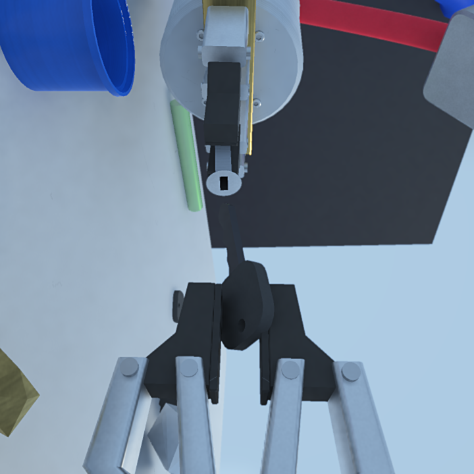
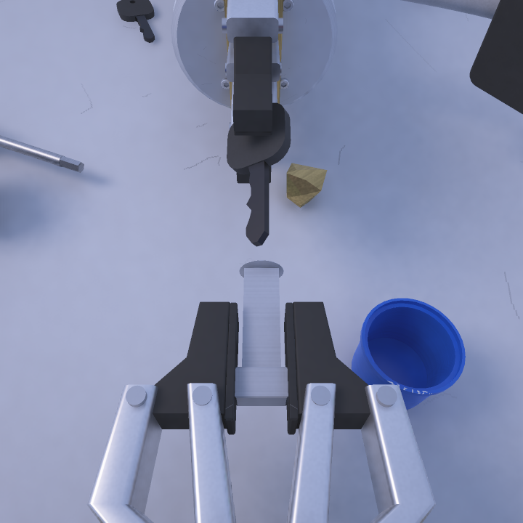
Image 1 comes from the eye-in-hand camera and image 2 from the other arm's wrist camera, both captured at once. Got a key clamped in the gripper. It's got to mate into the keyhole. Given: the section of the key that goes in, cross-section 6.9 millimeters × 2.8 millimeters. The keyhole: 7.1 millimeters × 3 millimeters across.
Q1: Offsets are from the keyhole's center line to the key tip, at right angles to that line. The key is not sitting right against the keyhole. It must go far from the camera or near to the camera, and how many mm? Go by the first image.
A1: Near to the camera, by 1.4 mm.
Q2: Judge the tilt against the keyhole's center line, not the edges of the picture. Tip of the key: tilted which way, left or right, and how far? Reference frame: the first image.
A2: 6° to the left
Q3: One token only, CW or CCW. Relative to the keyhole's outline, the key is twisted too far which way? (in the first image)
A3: CW
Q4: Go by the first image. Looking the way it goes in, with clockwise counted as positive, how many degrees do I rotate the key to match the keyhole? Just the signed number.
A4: -31
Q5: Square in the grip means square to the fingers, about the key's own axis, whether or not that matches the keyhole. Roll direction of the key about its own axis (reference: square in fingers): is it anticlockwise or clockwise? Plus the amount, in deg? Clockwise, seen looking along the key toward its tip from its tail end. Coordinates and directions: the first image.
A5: clockwise, 31°
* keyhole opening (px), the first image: [223, 183]
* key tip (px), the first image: [224, 205]
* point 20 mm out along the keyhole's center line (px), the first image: [225, 225]
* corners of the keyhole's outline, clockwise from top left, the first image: [219, 176], [227, 176], [228, 190], [220, 190]
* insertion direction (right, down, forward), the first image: [-0.04, -0.79, 0.61]
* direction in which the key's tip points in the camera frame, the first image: [-0.15, -0.78, 0.61]
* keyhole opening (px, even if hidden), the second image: [261, 271]
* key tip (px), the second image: [257, 244]
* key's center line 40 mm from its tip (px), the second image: [257, 139]
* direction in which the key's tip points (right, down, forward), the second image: [0.00, 0.91, -0.42]
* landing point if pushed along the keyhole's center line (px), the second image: [256, 271]
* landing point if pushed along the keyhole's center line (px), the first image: [224, 186]
